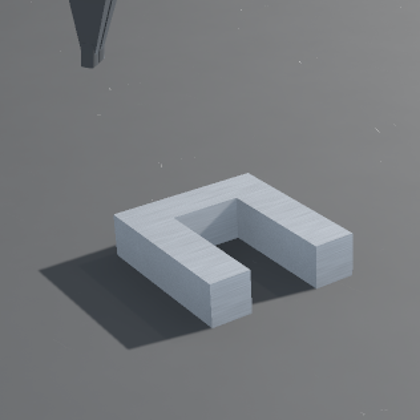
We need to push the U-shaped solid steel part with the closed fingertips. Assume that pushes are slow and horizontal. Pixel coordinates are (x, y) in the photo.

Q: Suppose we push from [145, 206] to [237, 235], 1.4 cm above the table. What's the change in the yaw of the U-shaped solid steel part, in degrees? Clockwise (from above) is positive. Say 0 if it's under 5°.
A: 7
